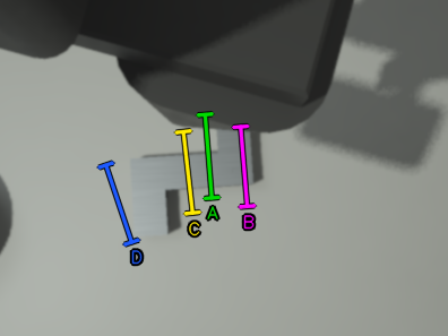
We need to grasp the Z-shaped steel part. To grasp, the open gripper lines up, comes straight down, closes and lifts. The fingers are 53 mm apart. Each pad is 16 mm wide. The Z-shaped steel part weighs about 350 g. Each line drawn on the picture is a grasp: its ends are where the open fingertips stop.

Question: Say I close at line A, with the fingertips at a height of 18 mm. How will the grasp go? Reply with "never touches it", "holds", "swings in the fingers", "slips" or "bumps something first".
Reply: never touches it
